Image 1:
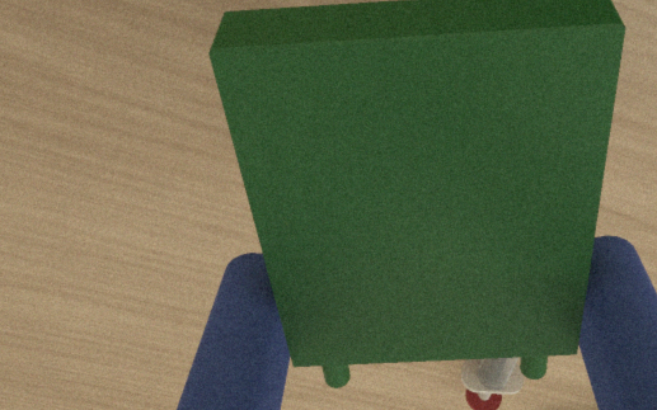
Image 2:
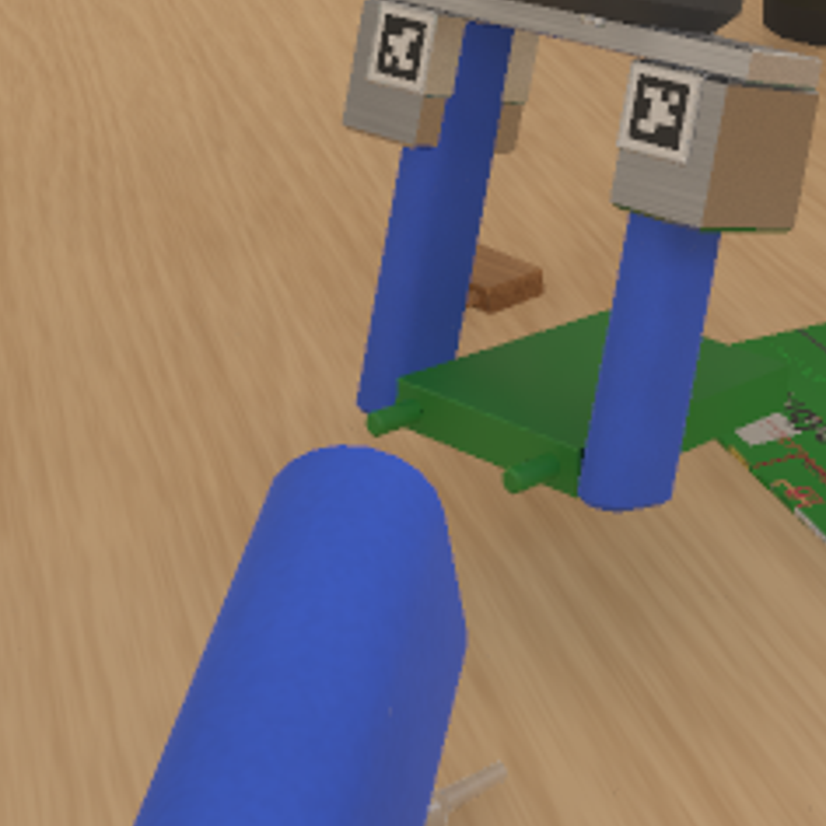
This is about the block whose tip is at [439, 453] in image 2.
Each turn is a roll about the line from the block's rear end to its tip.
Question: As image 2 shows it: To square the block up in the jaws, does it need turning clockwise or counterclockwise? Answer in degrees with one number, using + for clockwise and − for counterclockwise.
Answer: 0
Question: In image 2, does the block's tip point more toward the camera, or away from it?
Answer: Toward
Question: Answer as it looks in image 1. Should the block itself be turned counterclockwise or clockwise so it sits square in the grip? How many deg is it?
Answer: 0 degrees
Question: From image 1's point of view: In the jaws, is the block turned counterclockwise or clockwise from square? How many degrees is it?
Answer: 0 degrees
